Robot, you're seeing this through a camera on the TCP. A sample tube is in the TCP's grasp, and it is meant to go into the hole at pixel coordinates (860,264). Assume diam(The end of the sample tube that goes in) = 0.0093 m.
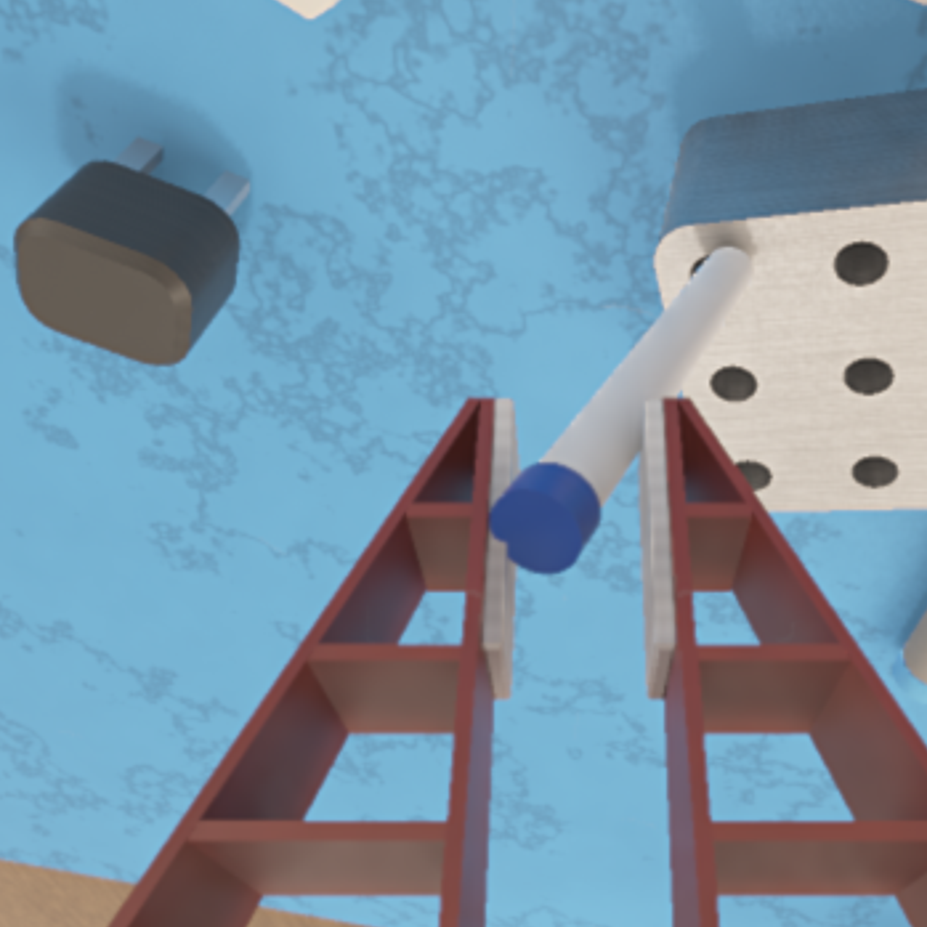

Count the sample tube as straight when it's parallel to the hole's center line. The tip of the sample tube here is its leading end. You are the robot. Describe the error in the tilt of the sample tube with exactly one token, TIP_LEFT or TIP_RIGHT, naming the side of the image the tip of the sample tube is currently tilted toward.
TIP_RIGHT
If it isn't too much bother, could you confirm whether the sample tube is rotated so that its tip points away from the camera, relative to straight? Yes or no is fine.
Yes
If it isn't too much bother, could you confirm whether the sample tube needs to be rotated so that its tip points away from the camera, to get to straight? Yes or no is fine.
No
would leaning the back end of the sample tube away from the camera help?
yes
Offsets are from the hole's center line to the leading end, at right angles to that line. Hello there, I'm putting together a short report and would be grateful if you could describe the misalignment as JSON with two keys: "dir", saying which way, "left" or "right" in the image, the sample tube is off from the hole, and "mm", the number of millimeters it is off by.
{"dir": "left", "mm": 23.2}
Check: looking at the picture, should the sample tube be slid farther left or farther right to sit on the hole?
Farther right
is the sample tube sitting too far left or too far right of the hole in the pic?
too far left
